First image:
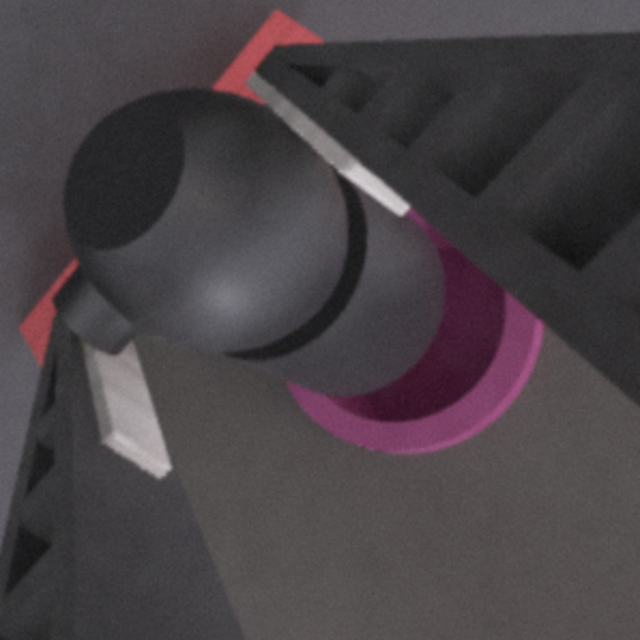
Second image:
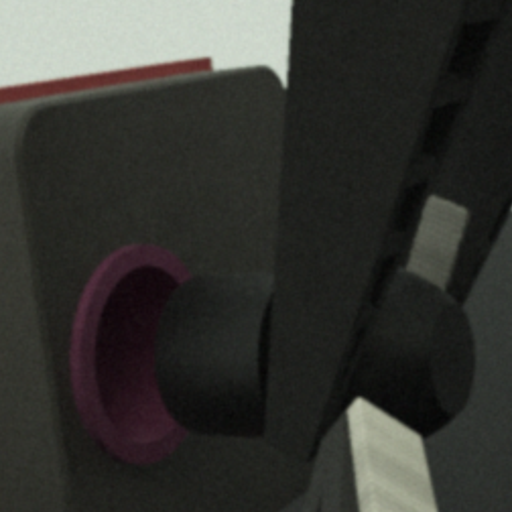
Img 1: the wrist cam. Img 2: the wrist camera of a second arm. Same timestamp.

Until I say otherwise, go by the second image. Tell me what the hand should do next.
Shift the grasped insert 1.4 mm towards the camera. Then guide it straight in.
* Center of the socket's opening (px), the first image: (391, 312)
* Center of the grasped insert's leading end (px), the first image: (348, 298)
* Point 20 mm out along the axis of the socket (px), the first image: (318, 271)
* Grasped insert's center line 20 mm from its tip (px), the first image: (269, 255)
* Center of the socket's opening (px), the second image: (149, 353)
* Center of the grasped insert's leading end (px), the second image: (198, 353)
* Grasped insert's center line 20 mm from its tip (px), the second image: (294, 355)
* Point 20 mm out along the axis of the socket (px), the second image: (241, 355)
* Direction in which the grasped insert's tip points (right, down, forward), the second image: [-0.85, 0.06, 0.52]
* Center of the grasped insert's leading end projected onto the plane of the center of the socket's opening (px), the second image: (153, 352)
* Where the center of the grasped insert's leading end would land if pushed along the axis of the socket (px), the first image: (383, 317)
